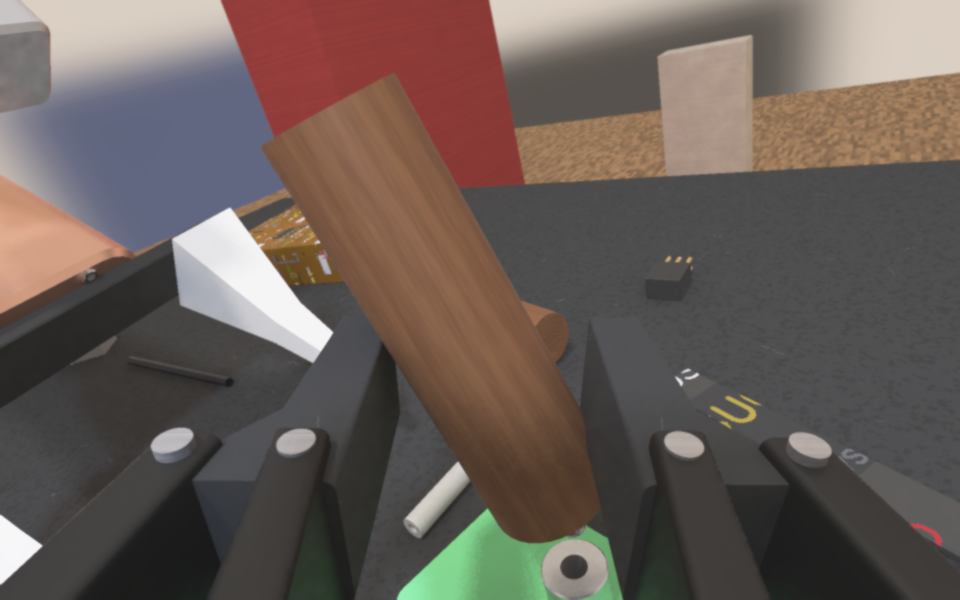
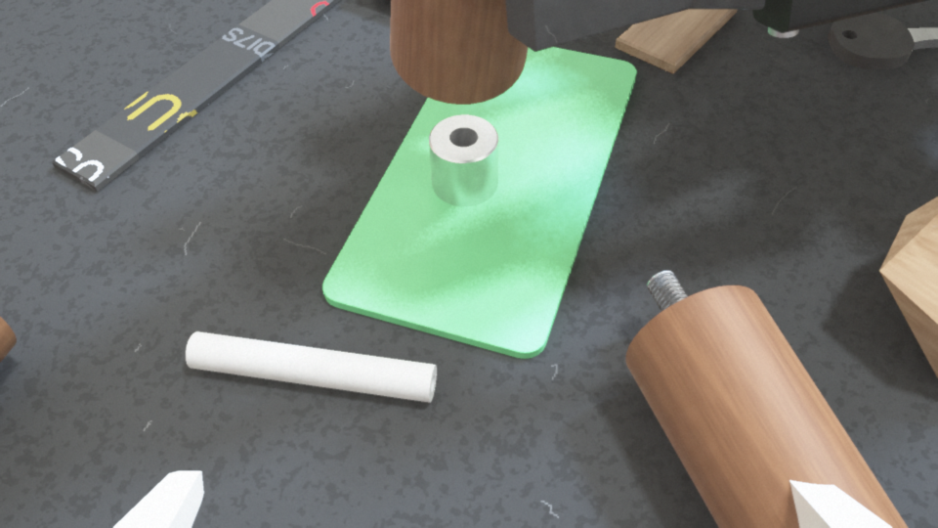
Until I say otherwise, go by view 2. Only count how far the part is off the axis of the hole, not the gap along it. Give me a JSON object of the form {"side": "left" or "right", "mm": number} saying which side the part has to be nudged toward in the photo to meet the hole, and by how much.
{"side": "right", "mm": 1.7}
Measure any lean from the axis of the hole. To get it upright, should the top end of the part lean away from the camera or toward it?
away
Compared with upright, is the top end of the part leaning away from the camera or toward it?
toward
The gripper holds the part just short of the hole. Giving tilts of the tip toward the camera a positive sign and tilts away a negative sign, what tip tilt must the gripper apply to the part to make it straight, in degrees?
+12.7°
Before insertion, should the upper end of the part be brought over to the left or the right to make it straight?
left
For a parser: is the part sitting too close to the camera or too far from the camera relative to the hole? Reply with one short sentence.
It is too far from the camera.
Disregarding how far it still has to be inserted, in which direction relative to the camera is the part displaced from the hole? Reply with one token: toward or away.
away
